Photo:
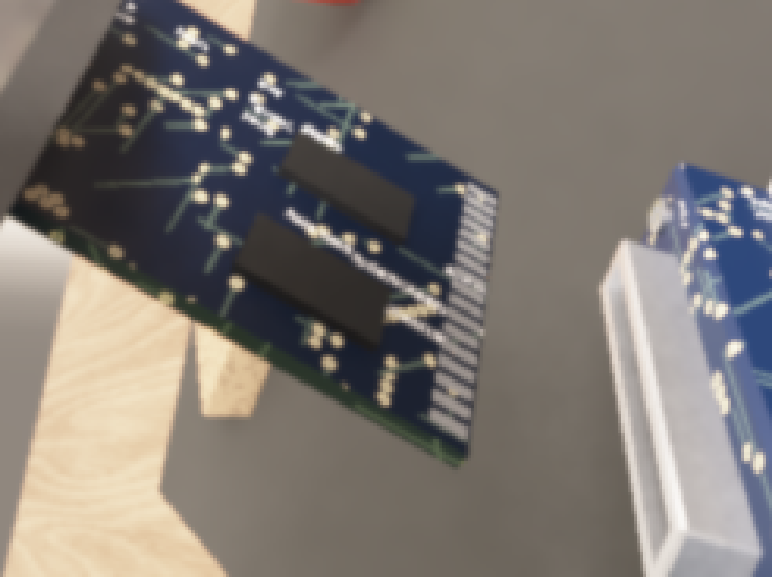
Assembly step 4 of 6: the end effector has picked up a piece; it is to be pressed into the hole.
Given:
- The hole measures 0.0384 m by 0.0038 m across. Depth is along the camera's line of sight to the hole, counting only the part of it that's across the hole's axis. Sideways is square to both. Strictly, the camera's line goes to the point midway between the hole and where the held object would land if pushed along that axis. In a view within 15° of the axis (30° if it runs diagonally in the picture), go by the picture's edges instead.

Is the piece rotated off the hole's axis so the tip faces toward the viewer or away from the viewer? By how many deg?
away, 6°
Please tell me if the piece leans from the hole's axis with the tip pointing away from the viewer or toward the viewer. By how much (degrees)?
away, 6°
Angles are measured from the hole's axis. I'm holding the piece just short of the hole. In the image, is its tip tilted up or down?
Down
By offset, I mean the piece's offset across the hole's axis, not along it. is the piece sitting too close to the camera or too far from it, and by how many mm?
too close to the camera, 4.4 mm
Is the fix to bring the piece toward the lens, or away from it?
Away from the lens, 4.4 mm.
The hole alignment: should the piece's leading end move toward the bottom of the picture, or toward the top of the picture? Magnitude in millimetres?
down, 2.7 mm
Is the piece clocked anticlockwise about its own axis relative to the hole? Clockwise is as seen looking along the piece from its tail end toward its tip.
no
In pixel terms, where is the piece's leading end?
(482, 308)
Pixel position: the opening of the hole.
(632, 386)
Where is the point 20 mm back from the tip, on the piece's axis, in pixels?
(303, 203)
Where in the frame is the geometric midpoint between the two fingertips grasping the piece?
(57, 10)
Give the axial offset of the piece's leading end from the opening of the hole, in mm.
17.8 mm
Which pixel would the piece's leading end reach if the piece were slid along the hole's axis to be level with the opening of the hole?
(653, 361)
